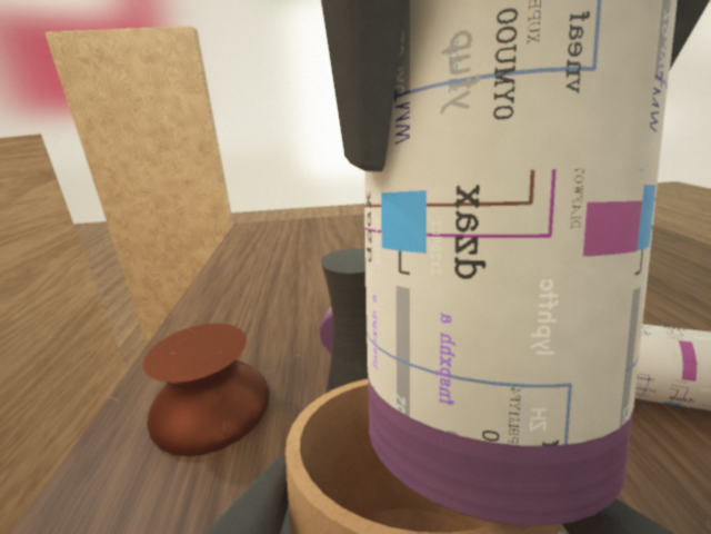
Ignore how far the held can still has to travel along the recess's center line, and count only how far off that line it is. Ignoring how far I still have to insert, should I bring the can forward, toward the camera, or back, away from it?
I should bring it back.
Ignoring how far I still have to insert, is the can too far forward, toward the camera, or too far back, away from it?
It's too far forward.
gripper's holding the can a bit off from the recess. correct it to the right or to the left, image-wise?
to the left
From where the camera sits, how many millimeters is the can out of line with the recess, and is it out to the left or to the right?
16 mm, to the right
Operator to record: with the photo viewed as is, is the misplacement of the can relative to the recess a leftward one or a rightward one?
Rightward
